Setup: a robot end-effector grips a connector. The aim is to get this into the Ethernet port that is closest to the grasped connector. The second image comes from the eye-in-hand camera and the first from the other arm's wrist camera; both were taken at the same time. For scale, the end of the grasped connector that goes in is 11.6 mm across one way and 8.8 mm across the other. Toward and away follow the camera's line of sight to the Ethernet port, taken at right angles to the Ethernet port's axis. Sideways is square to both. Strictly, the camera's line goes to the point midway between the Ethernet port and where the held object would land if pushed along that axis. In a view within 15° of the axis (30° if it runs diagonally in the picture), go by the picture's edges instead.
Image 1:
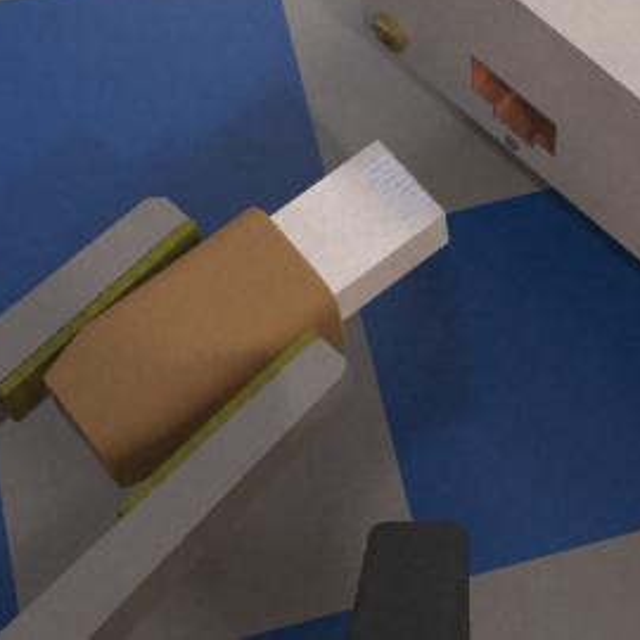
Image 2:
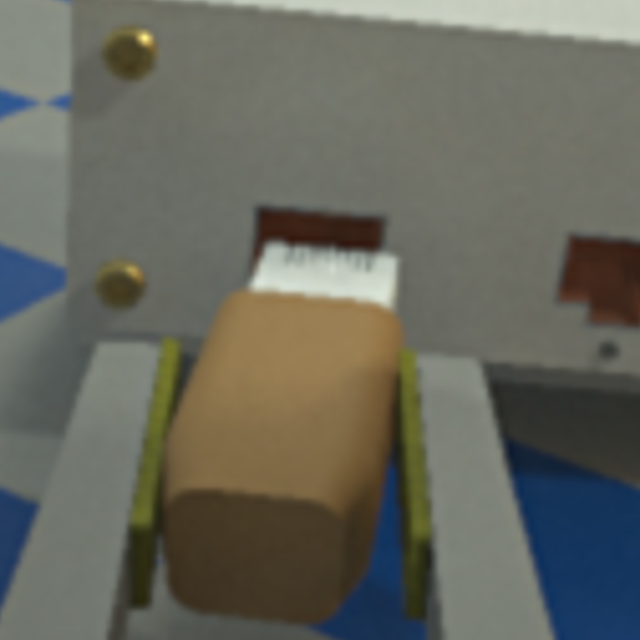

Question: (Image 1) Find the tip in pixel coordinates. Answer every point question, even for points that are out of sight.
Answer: (414, 189)
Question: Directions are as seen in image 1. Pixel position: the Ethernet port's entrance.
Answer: (513, 106)
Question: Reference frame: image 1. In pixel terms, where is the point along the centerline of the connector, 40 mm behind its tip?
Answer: (101, 418)
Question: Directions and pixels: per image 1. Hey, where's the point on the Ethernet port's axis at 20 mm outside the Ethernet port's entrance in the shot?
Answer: (386, 224)
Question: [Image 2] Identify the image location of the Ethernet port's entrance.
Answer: (318, 246)
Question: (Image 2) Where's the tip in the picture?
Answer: (330, 282)
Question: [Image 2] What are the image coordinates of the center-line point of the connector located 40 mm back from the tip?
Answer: (259, 537)
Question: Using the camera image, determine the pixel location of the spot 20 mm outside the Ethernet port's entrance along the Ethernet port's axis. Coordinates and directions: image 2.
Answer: (317, 341)
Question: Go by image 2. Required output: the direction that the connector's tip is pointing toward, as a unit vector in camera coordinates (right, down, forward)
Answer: [0.12, -0.49, 0.86]
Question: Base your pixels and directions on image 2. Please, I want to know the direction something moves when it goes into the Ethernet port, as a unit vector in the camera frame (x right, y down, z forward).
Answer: [0.00, -0.49, 0.87]
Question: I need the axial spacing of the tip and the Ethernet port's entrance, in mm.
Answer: 16 mm
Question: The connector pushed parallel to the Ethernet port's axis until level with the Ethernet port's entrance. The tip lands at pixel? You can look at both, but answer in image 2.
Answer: (330, 209)
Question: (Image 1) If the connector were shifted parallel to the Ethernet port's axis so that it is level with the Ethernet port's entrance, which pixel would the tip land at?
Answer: (519, 92)
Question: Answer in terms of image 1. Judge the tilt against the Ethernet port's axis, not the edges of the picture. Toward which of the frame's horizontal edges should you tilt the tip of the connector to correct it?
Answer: Toward the top edge
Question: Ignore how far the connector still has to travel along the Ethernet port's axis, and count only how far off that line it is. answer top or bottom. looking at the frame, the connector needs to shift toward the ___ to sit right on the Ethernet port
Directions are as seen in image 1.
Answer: bottom
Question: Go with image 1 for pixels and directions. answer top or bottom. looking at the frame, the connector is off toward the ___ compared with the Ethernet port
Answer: top
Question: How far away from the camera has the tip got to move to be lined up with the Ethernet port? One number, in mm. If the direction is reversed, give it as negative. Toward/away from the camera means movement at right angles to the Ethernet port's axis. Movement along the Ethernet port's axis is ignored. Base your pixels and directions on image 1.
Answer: 4
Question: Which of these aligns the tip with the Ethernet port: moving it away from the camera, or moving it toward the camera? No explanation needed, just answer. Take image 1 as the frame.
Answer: away
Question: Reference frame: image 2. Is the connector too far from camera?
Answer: No
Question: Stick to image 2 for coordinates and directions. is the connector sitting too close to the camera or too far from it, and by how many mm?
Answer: too close to the camera, 4 mm
